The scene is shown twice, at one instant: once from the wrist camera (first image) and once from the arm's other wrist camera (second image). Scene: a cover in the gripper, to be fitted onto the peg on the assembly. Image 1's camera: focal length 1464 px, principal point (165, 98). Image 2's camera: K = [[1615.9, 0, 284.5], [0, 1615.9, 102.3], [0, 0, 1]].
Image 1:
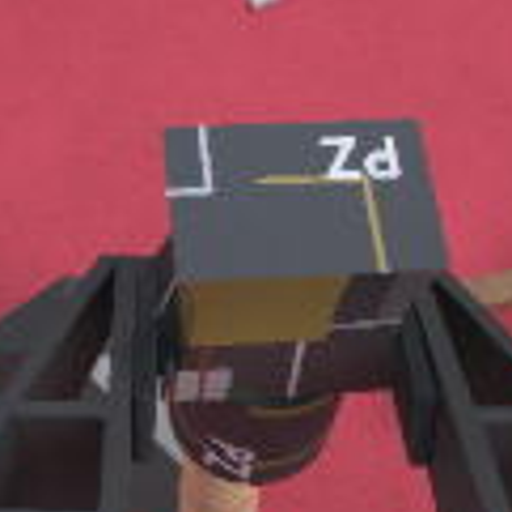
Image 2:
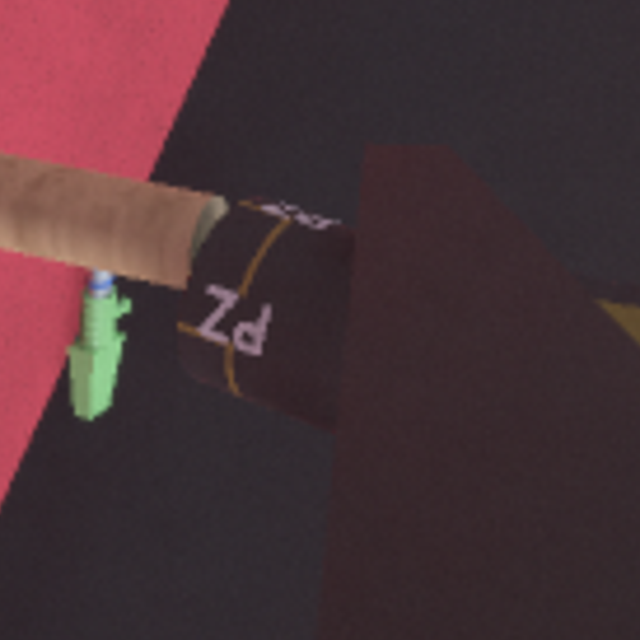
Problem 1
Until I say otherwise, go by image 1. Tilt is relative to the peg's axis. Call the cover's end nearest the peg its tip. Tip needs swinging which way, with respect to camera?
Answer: Toward the camera.
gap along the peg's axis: 3 mm
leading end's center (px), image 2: (227, 287)
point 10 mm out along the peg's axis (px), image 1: (230, 342)
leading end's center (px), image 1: (249, 406)

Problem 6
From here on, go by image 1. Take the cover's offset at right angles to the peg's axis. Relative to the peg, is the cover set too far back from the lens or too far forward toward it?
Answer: Too far forward toward the lens, 3 mm.

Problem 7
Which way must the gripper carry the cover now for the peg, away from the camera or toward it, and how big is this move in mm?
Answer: Away from the camera, 3 mm.
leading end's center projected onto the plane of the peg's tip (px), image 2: (195, 280)

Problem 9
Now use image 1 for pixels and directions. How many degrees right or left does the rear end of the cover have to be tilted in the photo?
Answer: 4° left.

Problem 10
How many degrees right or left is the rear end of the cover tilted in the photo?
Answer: 4° right.
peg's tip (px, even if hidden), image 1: (226, 397)
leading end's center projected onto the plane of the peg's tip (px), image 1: (247, 422)
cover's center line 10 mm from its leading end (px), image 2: (325, 322)
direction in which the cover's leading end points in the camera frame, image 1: [-0.06, 0.59, 0.80]
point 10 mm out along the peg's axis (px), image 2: (311, 265)
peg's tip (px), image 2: (208, 244)
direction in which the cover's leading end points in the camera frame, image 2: [-0.87, -0.26, 0.42]

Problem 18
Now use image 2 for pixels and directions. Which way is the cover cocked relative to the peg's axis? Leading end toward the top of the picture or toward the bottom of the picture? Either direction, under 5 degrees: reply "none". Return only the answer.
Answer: up

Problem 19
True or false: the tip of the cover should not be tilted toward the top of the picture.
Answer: True
